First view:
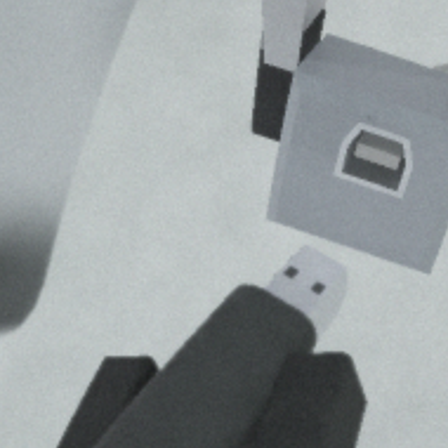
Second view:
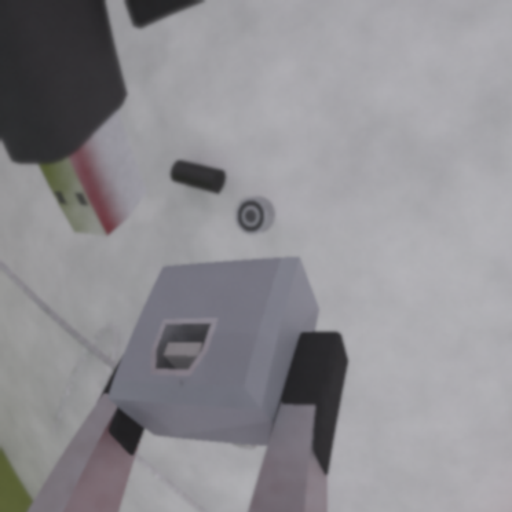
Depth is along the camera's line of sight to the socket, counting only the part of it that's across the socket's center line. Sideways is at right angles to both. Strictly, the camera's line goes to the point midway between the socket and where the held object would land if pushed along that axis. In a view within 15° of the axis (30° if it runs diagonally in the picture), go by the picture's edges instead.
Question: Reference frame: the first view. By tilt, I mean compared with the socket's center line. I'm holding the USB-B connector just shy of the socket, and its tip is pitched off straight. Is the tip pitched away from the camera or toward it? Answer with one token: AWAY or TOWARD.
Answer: AWAY
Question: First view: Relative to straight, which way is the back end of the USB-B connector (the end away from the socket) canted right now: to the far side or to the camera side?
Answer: Camera side
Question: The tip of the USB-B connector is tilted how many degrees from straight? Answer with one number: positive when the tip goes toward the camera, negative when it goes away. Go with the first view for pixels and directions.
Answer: -2°
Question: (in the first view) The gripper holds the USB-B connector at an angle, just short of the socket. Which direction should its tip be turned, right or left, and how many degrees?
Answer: Left, 11 degrees
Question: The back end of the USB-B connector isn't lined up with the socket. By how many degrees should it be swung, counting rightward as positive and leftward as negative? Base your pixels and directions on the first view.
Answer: +11°
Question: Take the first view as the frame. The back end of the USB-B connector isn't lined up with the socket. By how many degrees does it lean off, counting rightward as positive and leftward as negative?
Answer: -11°
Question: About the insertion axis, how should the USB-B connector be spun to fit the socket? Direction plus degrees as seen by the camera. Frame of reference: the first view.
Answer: CCW 6°
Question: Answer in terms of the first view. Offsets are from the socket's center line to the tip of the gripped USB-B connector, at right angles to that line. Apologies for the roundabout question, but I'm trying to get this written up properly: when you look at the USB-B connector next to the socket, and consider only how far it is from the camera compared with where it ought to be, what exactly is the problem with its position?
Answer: It's too far from the camera
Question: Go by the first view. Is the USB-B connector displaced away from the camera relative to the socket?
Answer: Yes
